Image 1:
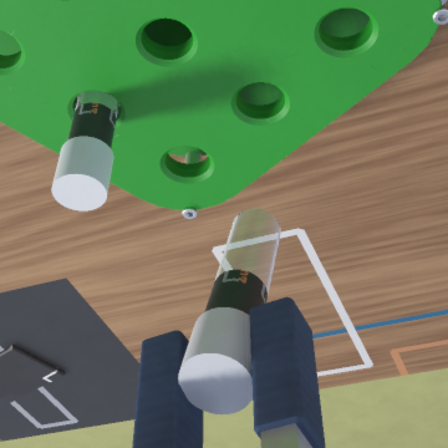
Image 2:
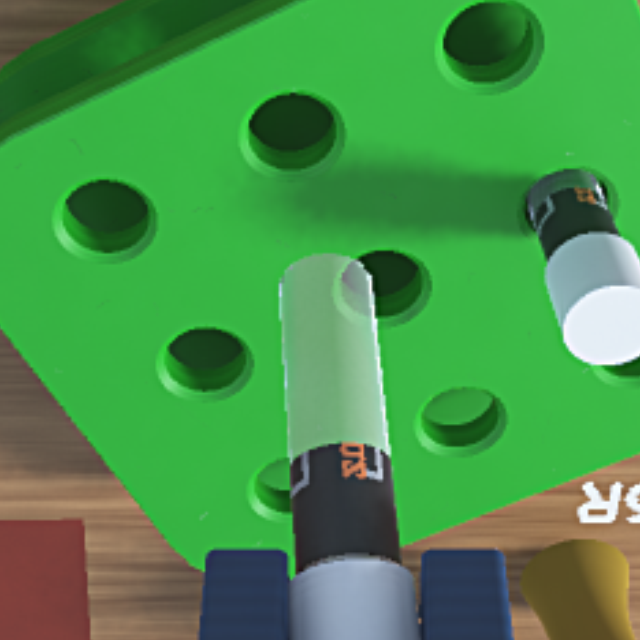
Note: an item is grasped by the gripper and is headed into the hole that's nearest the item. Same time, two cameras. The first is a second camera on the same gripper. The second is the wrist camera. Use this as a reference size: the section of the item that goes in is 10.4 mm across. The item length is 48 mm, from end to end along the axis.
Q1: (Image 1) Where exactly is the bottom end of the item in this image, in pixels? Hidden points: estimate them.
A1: (257, 227)
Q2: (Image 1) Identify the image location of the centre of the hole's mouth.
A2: (260, 104)
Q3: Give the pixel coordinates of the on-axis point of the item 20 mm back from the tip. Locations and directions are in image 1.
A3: (242, 282)
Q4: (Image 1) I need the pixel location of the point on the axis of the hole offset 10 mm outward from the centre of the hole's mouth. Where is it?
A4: (260, 132)
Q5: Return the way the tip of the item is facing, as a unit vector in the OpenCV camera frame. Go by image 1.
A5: [0.19, -0.38, 0.90]
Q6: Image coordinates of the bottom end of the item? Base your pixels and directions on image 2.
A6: (324, 277)
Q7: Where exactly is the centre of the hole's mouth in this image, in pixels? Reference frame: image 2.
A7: (292, 136)
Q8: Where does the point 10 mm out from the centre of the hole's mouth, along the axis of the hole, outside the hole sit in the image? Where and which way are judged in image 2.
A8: (295, 175)
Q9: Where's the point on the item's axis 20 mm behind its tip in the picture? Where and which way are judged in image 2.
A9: (337, 436)
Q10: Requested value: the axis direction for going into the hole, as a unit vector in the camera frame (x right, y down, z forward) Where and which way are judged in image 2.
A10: [-0.06, -0.51, 0.86]
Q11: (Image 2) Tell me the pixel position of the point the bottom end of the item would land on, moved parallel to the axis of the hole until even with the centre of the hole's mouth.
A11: (307, 121)
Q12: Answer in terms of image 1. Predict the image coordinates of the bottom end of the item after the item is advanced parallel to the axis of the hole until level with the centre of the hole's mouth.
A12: (256, 112)
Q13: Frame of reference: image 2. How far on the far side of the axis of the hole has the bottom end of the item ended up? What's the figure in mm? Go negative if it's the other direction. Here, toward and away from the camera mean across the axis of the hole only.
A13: -2
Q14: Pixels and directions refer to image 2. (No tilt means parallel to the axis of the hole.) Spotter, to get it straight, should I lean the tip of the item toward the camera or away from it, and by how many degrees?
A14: Away from the camera, 20.6°
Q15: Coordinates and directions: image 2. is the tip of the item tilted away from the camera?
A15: no
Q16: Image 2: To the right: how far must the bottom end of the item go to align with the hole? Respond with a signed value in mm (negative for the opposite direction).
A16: -2
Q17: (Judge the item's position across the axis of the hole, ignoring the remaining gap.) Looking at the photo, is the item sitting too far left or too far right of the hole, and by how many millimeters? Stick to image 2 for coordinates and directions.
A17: Too far right, 2 mm
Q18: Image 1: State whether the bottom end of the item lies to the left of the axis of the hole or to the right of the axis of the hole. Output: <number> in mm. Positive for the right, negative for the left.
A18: -1
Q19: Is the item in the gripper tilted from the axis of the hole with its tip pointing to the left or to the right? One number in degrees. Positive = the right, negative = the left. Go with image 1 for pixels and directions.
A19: 8.1
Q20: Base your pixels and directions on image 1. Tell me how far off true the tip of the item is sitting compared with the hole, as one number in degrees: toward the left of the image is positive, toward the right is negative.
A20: -8.1°
